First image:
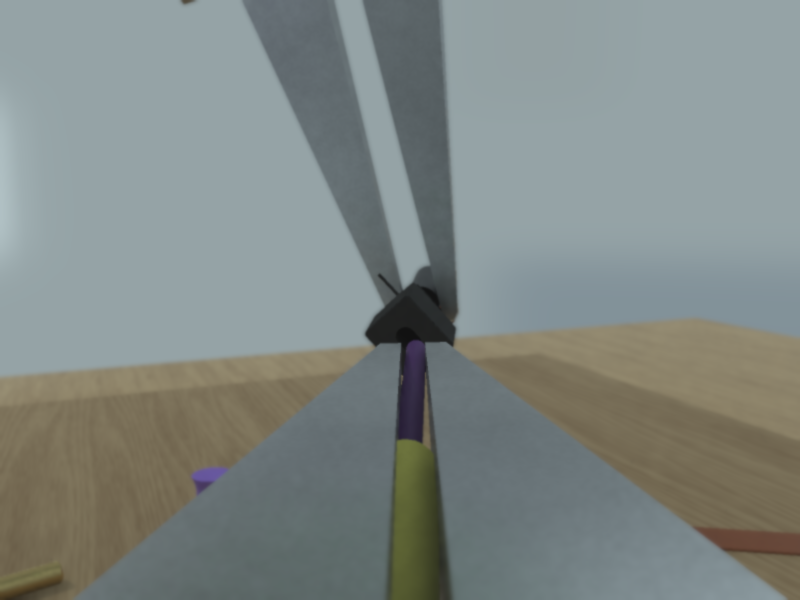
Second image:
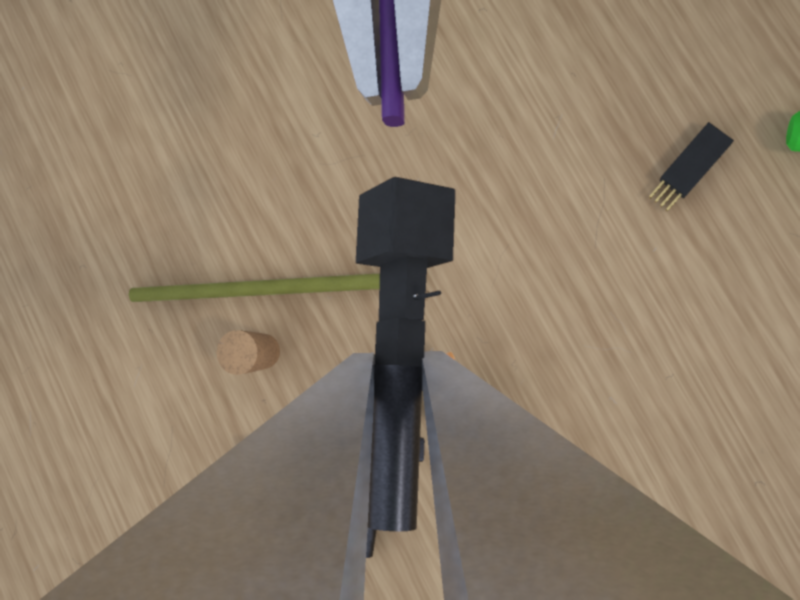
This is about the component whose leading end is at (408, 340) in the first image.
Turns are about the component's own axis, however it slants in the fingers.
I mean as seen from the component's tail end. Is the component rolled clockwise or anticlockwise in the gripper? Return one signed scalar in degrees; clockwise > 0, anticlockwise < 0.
28
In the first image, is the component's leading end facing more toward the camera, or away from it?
toward
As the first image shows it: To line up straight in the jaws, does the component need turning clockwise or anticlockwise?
clockwise
